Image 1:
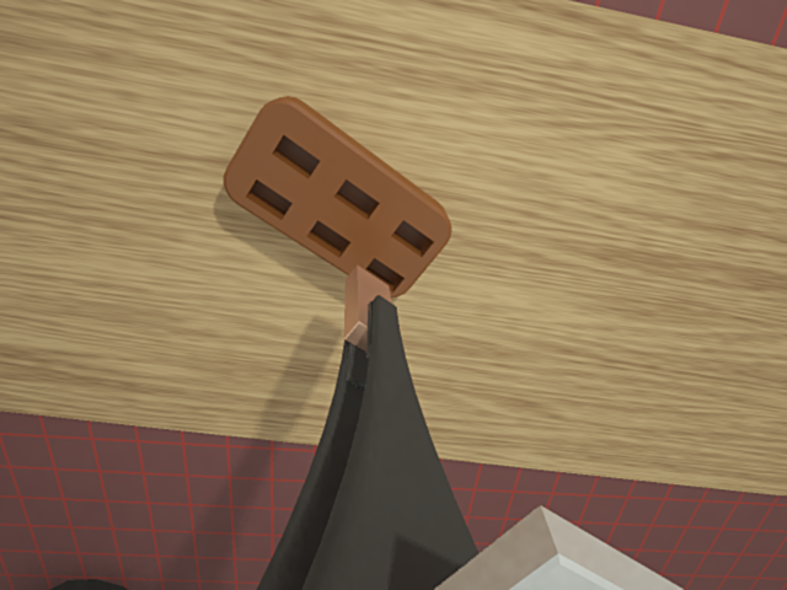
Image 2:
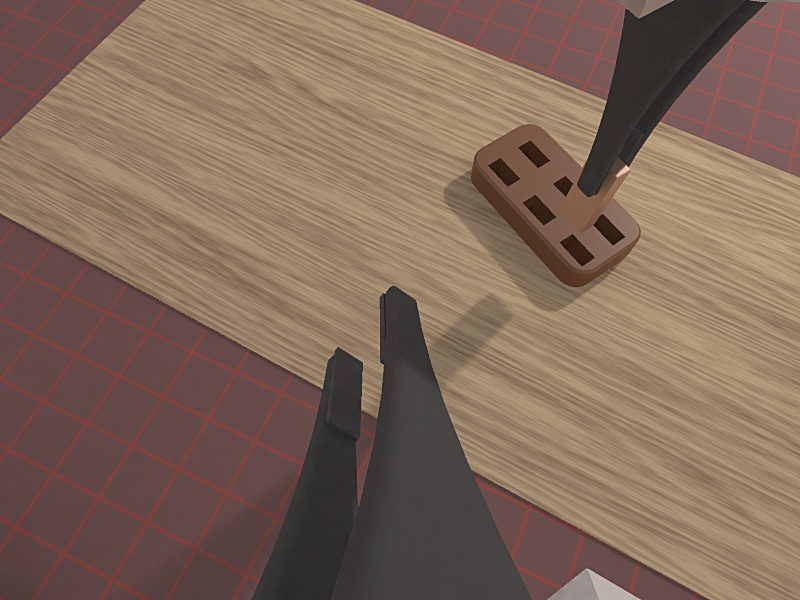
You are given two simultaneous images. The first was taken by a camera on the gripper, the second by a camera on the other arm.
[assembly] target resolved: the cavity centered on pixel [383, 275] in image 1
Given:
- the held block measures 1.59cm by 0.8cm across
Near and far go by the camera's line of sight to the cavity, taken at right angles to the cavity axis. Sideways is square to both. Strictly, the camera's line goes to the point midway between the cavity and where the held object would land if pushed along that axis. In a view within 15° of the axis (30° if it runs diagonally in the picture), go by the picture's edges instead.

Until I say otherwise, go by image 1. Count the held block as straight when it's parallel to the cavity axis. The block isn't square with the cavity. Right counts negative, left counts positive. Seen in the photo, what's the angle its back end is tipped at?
-3°

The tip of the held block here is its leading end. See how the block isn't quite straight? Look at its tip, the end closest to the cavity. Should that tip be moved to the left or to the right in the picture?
Right

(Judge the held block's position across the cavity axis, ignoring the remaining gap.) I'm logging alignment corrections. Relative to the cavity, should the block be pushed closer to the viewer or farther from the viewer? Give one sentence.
It should be pushed farther from the viewer.

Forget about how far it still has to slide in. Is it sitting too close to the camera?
Yes

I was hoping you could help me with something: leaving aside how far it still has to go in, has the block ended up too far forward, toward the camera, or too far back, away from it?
forward

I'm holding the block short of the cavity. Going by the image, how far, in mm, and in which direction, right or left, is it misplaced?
7.1 mm, left

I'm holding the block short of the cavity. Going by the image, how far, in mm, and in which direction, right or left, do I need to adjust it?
7.1 mm, right
